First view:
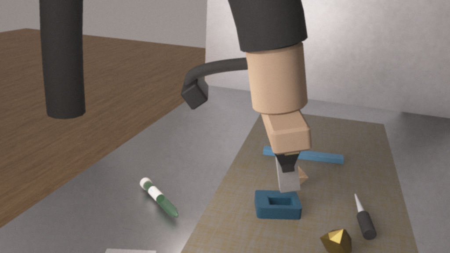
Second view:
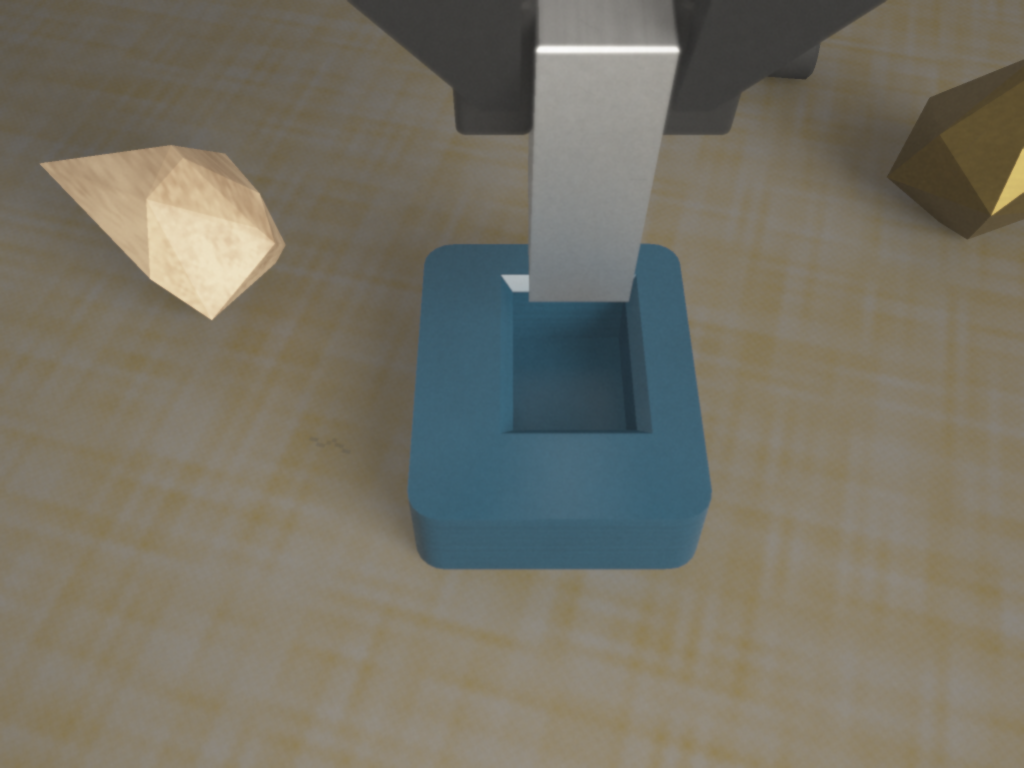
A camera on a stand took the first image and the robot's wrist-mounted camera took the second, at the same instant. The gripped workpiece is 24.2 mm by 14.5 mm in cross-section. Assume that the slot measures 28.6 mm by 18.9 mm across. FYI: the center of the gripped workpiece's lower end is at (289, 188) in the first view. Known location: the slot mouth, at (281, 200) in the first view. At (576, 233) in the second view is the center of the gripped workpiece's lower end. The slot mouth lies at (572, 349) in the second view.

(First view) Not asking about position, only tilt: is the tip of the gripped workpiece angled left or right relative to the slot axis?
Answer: Right
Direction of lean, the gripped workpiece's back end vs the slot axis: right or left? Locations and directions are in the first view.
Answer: Left
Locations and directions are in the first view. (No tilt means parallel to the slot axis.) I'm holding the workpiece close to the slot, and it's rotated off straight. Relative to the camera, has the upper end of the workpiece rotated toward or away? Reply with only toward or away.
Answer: toward
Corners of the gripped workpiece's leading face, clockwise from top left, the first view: (278, 187), (298, 184), (300, 190), (280, 193)
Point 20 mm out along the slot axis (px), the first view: (282, 186)
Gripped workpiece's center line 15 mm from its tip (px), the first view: (288, 178)
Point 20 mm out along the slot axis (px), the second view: (578, 260)
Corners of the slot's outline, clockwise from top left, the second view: (512, 283), (625, 283), (638, 422), (512, 422)
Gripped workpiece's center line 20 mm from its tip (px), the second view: (584, 147)
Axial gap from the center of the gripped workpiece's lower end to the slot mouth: 17 mm
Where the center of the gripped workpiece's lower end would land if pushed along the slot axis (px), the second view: (571, 308)
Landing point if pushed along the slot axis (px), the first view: (288, 200)
